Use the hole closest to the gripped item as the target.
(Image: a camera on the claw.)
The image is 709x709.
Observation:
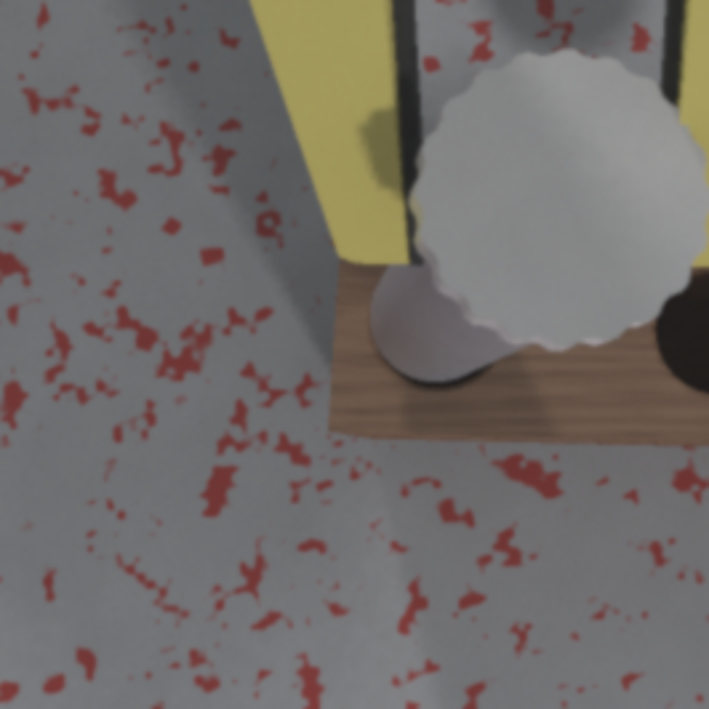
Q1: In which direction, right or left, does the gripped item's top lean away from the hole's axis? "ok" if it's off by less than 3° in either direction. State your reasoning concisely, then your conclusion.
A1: Tip at [436, 315]
50 mm back along its center line: [471, 282]
If it were straight, that would be at [405, 278]
The difference has a component of 66.3 px right
At about 7.77 px/mm, that's 66.3 / 7.77 = 8.5 mm
Its top leans asin(8.5 / 50) = 10° that way, so its tip points left
Answer: Right

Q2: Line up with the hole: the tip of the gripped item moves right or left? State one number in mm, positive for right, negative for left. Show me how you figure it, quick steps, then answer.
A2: Tip at [436, 315], hole at [439, 320]
Gap along the axis ≈ 8.1 mm
Pushed straight in, it lands at [439, 320]
Its miss has a component of 0.8 px right
Scale that way ≈ 6.1 px/mm
Offset = 0.8 / 6.1 = 0.1 mm
Answer: -0.1

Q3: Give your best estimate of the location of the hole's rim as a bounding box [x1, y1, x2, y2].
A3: [371, 254, 505, 387]

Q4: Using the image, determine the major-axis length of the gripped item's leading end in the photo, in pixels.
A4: 118 px

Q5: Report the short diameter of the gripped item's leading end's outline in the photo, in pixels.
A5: 116 px

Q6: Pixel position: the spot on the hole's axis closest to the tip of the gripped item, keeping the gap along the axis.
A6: [435, 315]
